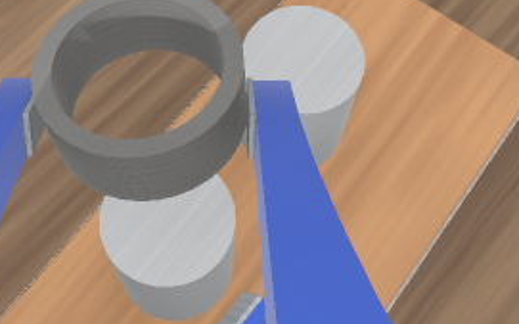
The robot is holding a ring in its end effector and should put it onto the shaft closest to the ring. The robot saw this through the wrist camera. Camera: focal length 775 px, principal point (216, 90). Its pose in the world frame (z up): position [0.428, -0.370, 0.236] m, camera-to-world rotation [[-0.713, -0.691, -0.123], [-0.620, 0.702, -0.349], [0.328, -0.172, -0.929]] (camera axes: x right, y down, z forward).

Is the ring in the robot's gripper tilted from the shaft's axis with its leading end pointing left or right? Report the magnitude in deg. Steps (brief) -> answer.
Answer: Leading end at (150, 113)
10 mm back along its center line: (141, 79)
If it were straight, that would be at (145, 86)
The difference has a component of 2.5 px left
At about 6.33 px/mm, that's 2.5 / 6.33 = 0.4 mm
Its tail end leans asin(0.4 / 10) = 2° that way, so its leading end points right
Answer: Right, 2°
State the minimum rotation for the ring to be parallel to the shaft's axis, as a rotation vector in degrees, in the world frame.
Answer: [-3, -8, 1]
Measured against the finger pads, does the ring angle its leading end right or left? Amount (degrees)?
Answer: Right, 4°
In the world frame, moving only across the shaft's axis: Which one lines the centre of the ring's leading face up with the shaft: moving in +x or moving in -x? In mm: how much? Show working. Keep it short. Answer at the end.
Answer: Move right ≈ -0.6 mm, along [-0.58, -0.77, 0.27]
Move away from the camera ≈ -11.2 mm, along [0.70, -0.64, -0.33]
x: -0.6 × -0.58 + -11.2 × 0.7 = -7.5 mm
Answer: -x, 7.5 mm
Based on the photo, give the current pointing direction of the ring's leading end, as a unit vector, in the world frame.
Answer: [-0.54, 0.06, -0.84]
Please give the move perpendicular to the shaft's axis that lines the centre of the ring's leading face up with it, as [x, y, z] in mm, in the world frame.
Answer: [-7.5, 7.6, 3.5]
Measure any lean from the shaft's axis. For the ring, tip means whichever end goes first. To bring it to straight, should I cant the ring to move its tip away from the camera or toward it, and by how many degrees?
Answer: Tip away from the camera, 8°
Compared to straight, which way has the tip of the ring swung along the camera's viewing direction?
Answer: Toward the camera
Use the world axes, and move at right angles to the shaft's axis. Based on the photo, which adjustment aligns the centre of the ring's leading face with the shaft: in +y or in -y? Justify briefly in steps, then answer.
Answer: Move right ≈ -0.6 mm, along [-0.58, -0.77, 0.27]
Move away from the camera ≈ -11.2 mm, along [0.70, -0.64, -0.33]
y: -0.6 × -0.77 + -11.2 × -0.64 = 7.6 mm
Answer: +y
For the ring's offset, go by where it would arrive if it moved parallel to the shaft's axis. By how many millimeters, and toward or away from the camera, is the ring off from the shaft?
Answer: 11.2 mm away from the camera.
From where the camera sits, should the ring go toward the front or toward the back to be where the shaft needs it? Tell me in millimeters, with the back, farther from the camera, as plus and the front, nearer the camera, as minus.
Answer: -11.2 mm
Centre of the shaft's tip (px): (167, 218)
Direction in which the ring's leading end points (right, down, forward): [0.07, 0.56, 0.83]
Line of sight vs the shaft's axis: 18°
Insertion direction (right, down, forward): [0.00, 0.45, 0.89]
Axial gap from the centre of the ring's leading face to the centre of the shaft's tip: 23.5 mm
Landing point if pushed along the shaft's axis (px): (160, 163)
